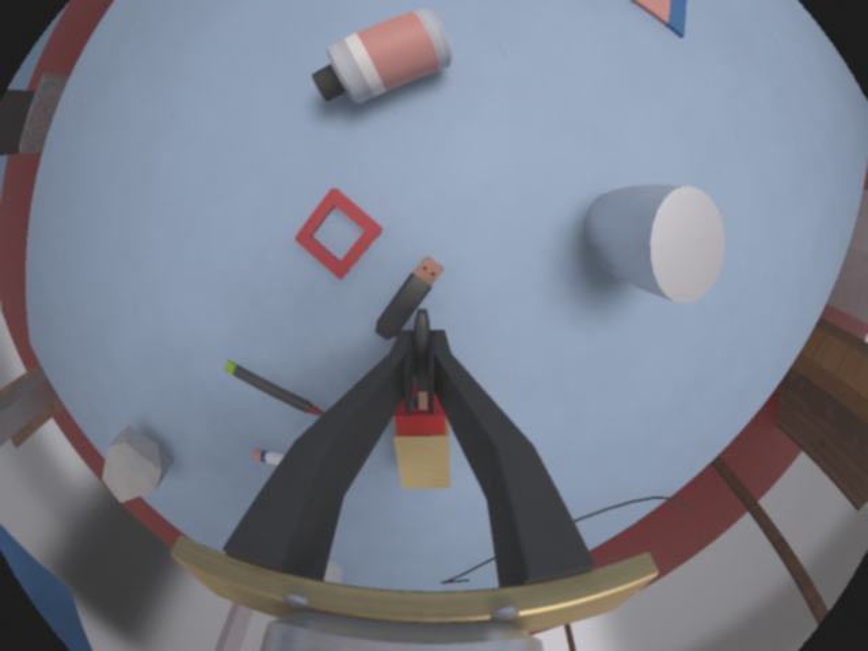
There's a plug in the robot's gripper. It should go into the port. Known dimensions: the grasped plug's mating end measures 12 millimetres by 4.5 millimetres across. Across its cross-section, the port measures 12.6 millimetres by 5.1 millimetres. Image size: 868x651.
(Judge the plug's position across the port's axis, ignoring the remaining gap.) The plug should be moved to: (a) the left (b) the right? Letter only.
a

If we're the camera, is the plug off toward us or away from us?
toward us

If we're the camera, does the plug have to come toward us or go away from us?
away from us

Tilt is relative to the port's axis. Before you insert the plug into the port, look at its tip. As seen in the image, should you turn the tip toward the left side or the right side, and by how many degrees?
The right side, 3 degrees

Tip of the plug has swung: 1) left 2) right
1

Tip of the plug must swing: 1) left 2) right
2
